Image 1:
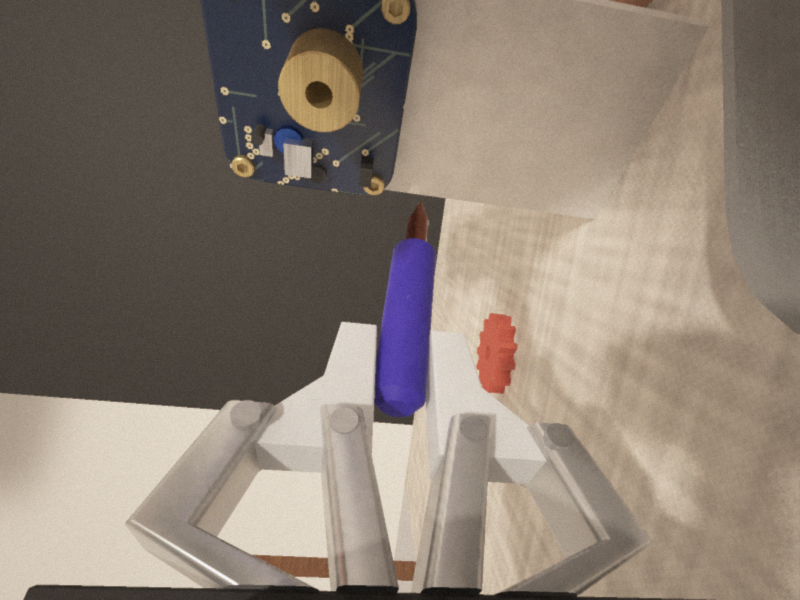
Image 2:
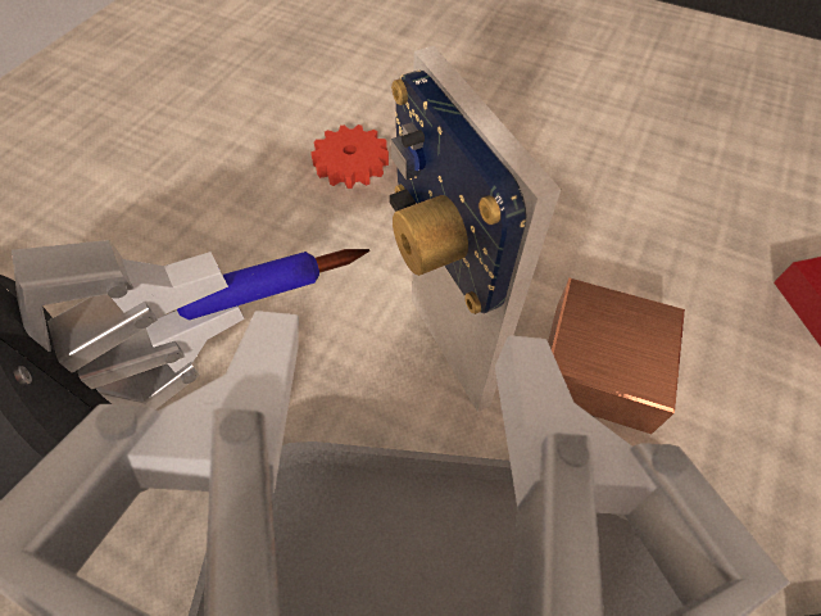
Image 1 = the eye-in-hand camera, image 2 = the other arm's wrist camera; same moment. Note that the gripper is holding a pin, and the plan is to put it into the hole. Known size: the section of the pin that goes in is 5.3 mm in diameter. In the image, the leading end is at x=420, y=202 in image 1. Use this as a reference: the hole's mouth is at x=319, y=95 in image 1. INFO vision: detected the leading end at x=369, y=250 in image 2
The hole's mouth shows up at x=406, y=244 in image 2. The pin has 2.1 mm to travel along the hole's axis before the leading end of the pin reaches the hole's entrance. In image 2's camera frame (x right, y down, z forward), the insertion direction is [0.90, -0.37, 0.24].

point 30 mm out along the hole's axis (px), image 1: x=298, y=168
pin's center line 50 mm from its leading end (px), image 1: x=402, y=356
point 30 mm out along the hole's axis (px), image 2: x=300, y=284
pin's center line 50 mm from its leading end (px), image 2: x=216, y=294
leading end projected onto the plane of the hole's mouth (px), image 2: x=375, y=248
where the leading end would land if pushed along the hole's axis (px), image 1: x=420, y=197
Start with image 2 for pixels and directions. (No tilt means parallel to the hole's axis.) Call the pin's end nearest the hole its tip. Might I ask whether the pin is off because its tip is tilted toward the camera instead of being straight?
No
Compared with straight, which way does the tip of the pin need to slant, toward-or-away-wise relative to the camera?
Toward the camera
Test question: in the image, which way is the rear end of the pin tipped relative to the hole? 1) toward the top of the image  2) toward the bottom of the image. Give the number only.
1
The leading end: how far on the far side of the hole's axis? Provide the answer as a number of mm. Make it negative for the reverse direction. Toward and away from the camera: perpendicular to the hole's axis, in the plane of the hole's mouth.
36
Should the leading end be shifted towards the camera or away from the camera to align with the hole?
towards
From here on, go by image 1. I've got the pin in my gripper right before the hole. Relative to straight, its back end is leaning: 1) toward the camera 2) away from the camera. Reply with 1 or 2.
2
